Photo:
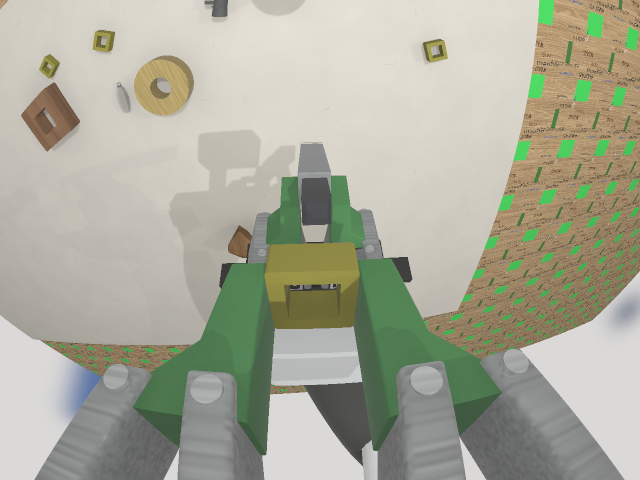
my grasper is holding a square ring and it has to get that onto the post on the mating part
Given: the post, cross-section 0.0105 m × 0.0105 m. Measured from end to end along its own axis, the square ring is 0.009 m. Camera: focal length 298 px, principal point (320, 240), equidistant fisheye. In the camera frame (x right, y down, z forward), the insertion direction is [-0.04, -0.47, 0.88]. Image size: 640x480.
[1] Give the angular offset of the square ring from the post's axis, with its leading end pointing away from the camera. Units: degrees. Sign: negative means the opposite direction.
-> -9

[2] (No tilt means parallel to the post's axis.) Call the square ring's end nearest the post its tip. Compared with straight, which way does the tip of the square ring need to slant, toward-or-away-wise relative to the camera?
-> Away from the camera

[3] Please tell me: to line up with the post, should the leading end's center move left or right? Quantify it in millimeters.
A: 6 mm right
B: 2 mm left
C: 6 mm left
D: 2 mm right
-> D

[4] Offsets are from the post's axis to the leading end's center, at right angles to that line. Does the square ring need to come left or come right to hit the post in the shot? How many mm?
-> Right, 2 mm
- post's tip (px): (316, 213)
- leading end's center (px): (312, 274)
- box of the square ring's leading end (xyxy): [268, 241, 354, 300]
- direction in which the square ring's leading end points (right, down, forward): [-0.03, -0.60, 0.80]
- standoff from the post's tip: 37 mm
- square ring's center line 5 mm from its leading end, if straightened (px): (313, 286)
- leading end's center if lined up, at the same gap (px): (322, 274)
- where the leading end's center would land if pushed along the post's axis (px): (310, 212)
